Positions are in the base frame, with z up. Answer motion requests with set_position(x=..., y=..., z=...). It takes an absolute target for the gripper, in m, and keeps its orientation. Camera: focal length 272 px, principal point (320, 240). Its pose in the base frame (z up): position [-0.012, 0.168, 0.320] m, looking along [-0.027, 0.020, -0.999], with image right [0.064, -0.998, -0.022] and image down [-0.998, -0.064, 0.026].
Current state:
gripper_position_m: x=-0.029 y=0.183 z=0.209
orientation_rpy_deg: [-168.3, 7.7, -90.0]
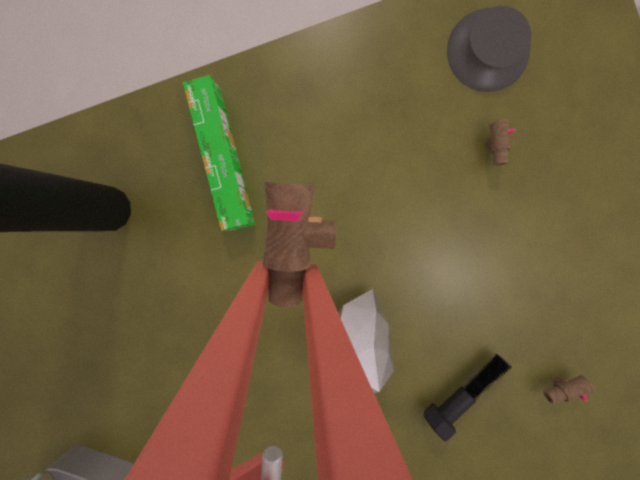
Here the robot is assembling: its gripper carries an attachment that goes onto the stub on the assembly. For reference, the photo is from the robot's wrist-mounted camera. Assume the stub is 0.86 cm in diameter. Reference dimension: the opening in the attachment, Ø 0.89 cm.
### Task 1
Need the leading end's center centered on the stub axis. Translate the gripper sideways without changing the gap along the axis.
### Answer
set_position(x=-0.029, y=0.185, z=0.209)
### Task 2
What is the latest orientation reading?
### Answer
[-168.3, 7.7, -90.0]
